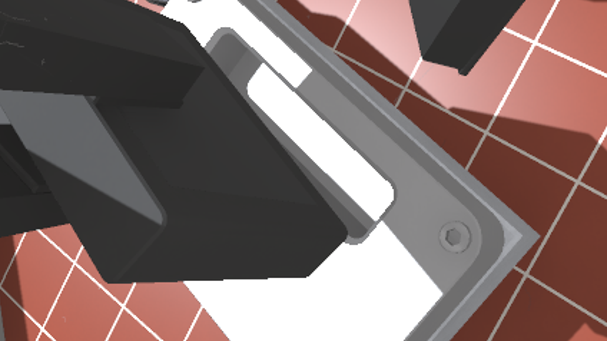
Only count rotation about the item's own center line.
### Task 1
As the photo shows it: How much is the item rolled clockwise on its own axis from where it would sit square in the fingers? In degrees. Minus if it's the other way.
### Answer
+5

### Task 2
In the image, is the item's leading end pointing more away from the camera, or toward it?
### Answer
Away

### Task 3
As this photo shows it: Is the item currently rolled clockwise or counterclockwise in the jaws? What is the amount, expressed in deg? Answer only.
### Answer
5° clockwise

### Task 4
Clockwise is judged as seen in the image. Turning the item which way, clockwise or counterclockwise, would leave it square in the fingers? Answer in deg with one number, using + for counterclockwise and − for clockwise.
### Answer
+5
